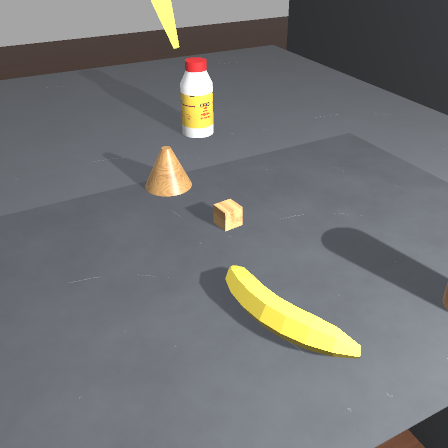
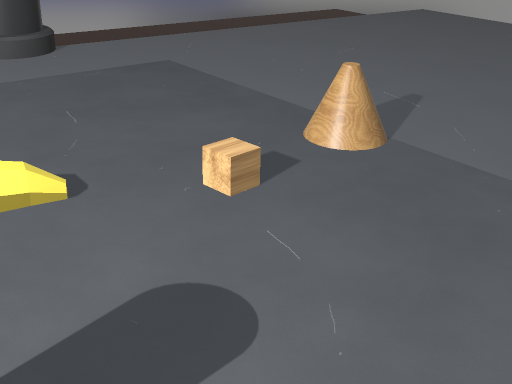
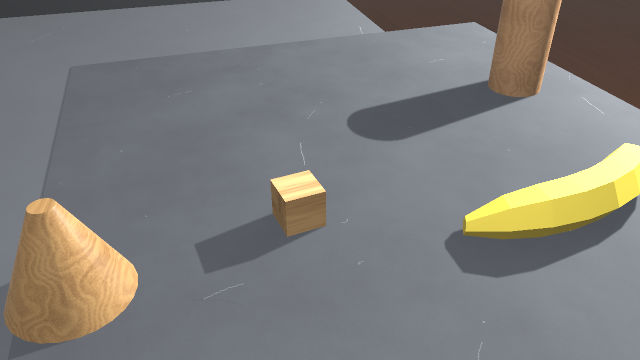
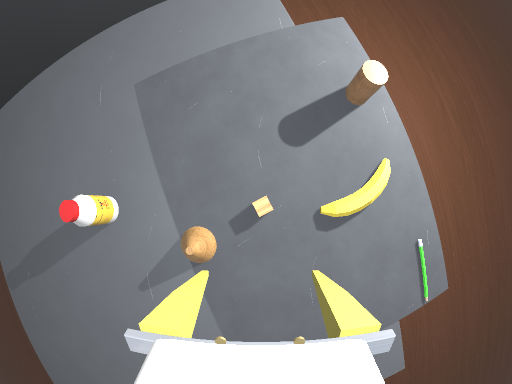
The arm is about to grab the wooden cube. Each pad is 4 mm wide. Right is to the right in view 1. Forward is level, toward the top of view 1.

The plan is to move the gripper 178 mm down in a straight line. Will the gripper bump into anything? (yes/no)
no
